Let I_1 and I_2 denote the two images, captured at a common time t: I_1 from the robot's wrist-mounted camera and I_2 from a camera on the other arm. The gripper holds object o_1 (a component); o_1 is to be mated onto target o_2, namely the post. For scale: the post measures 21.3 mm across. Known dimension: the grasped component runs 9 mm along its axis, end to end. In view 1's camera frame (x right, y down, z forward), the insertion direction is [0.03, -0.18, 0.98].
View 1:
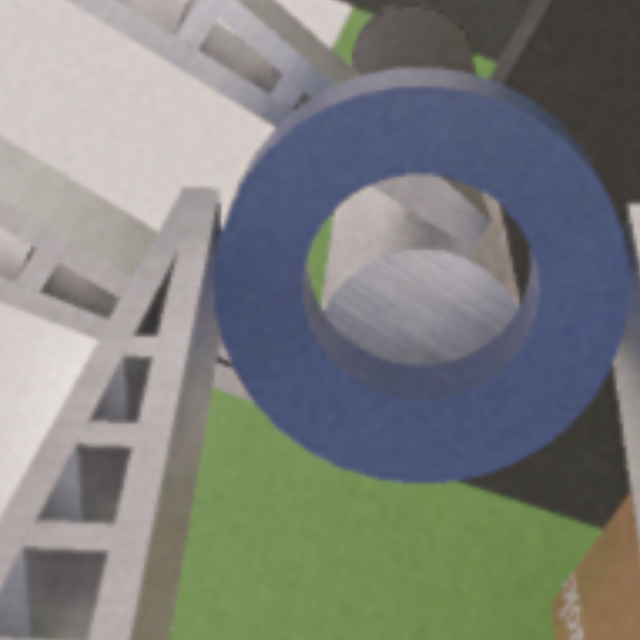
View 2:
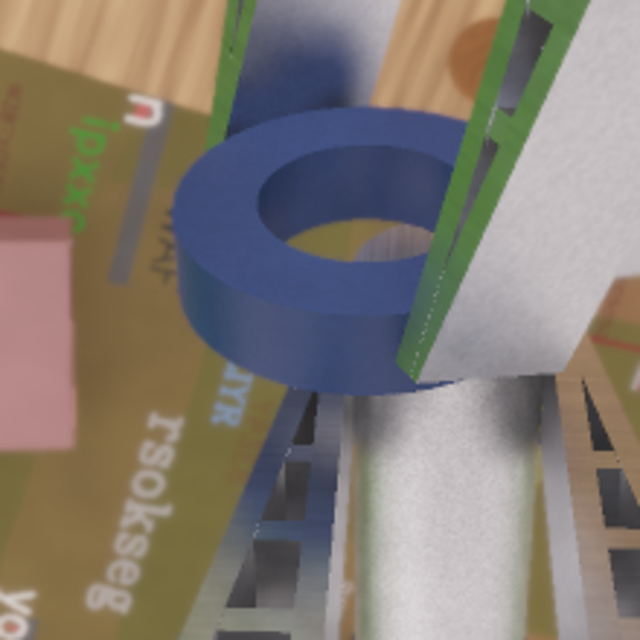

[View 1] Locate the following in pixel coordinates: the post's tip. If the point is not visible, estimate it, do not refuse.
x=421, y=351
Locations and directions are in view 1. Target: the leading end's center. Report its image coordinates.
x=419, y=259
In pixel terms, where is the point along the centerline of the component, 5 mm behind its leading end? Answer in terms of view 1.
x=420, y=274
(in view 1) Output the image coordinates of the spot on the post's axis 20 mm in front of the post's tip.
x=423, y=427
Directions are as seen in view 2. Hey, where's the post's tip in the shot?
x=451, y=271
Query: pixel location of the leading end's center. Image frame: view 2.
x=367, y=277
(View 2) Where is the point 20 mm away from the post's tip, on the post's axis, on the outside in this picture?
x=456, y=106
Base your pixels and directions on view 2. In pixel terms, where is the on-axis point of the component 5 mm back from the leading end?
x=367, y=236
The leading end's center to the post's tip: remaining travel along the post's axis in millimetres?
3.3 mm
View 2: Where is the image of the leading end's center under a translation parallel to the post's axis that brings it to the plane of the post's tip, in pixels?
x=367, y=303
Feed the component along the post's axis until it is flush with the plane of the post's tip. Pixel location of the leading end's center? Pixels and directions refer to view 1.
x=419, y=250
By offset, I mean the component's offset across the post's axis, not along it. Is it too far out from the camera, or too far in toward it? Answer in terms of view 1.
Too far in toward the camera, 10.6 mm.
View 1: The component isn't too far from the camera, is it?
No, it isn't.
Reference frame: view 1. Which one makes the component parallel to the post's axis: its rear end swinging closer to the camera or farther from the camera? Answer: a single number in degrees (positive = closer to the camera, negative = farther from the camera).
0.0
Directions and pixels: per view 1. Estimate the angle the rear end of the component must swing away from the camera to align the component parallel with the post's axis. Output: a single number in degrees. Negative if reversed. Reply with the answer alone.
0.0
